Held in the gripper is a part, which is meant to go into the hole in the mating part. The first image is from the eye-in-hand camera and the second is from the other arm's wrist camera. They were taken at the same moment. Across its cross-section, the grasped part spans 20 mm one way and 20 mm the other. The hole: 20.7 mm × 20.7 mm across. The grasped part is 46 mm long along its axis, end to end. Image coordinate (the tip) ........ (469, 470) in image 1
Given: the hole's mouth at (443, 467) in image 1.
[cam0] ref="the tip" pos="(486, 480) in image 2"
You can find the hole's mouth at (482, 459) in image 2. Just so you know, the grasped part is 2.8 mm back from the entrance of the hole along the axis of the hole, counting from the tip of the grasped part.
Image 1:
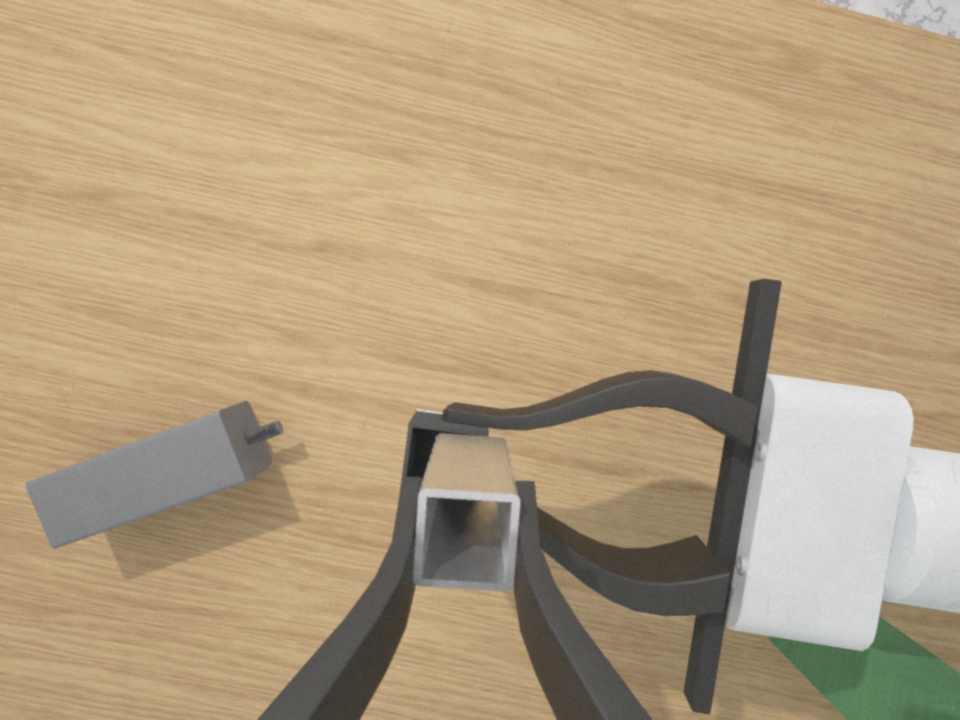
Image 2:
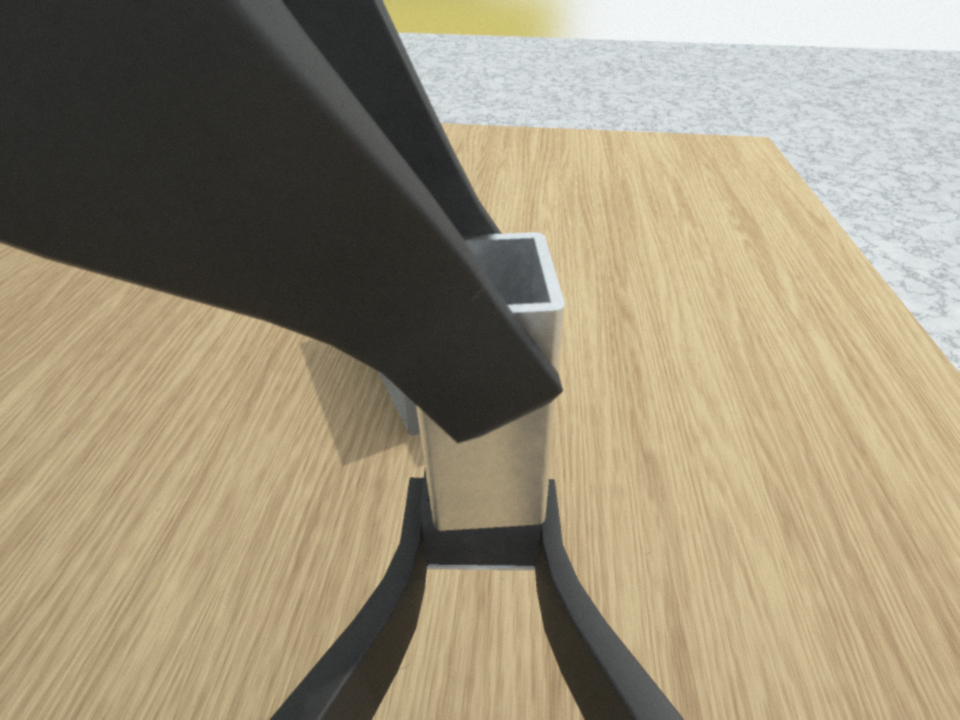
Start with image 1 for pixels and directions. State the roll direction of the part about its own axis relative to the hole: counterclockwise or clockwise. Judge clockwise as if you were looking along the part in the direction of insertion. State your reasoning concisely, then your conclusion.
Across its tip, its midline runs from (434, 467) to (504, 472)
Matched to the hole, that would run from (434, 465) to (504, 474)
So it's rolled about 4° counterclockwise
Final answer: Counterclockwise
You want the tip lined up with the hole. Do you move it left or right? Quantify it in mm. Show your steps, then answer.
Tip at (469, 470), hole at (443, 467)
Gap along the axis ≈ 2.8 mm
Pushed straight in, it lands at (469, 467)
Its miss has a component of 26.0 px right
Scale that way ≈ 3.48 px/mm
Offset = 26.0 / 3.48 = 7.5 mm
Final answer: 7.5 mm left
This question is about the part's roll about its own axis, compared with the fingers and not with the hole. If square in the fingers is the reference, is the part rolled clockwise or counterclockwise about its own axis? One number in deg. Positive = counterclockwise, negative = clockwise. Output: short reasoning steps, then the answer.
Across its tip, its midline runs from (434, 467) to (504, 472)
Square in the fingers, that would run from (434, 469) to (504, 471)
So it's rolled about 2° clockwise
Final answer: -2
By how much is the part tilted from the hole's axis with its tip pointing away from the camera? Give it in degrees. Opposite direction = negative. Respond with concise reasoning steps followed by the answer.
Tip at (469, 470)
30 mm back along its center line: (467, 509)
If it were straight, that would be at (468, 505)
The difference has a component of 4.2 px away from the camera
At about 4.32 px/mm, that's 4.2 / 4.32 = 1.0 mm
Its tail end leans asin(1.0 / 30) = 2° that way, so its tip points towards the camera
Final answer: -2
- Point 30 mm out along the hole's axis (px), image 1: (436, 500)
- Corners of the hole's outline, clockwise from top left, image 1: (412, 426), (484, 436), (474, 506), (403, 497)
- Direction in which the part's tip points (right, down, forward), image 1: [-0.01, -0.09, 1.00]
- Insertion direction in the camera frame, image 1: [-0.02, -0.06, 1.00]
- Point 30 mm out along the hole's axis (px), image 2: (484, 345)
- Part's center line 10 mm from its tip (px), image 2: (485, 446)
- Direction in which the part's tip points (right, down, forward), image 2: [0.02, 0.76, 0.65]
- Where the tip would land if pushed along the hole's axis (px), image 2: (486, 489)
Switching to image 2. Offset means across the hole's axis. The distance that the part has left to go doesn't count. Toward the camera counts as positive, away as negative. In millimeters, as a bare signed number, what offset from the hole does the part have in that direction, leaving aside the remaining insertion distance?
7.5
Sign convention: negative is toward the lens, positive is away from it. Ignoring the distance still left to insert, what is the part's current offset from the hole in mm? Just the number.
-7.5
